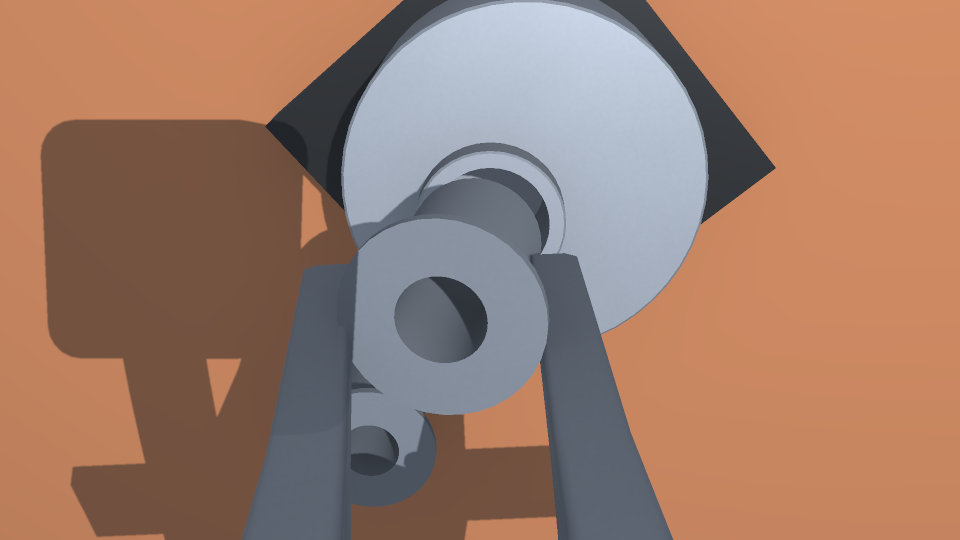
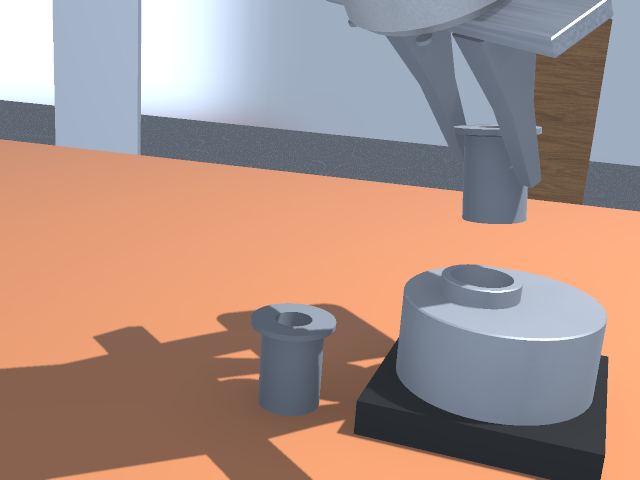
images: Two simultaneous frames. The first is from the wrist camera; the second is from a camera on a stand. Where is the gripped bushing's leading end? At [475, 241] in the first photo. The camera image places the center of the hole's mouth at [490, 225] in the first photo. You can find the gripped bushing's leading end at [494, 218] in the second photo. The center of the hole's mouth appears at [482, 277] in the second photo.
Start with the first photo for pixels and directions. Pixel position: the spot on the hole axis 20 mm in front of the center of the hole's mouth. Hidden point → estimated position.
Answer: [489, 264]
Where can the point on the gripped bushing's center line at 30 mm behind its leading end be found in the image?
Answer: [442, 315]
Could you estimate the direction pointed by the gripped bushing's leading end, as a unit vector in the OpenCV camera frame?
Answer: [0.15, -0.36, 0.92]
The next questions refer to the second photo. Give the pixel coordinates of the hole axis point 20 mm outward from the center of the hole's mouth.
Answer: [489, 222]
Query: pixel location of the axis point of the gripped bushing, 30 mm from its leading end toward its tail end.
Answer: [497, 132]
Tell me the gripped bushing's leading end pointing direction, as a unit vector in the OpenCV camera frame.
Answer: [0.00, 0.98, 0.19]
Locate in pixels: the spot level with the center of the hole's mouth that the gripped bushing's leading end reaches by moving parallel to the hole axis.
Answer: [486, 273]
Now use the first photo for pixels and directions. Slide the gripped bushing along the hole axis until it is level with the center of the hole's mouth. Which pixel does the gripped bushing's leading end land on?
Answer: [478, 204]
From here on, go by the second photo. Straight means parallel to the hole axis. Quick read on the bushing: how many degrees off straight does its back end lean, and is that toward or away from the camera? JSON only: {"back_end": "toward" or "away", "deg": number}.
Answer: {"back_end": "away", "deg": 5}
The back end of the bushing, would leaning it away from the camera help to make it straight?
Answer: No
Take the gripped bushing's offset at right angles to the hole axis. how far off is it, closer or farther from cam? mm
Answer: farther, 4.4 mm
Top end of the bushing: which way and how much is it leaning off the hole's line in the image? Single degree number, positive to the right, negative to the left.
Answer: -5°
